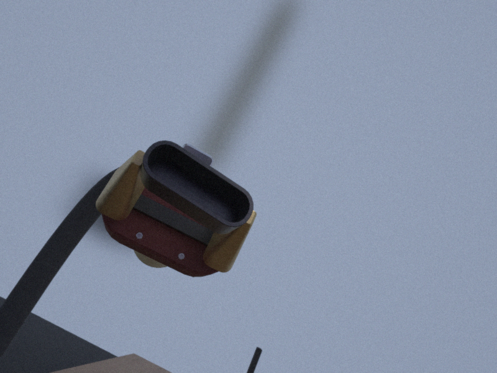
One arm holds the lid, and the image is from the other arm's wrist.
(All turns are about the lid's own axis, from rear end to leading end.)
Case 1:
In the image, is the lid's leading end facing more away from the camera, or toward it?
toward

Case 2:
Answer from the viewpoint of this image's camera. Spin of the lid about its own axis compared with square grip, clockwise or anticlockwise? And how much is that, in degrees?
5° clockwise
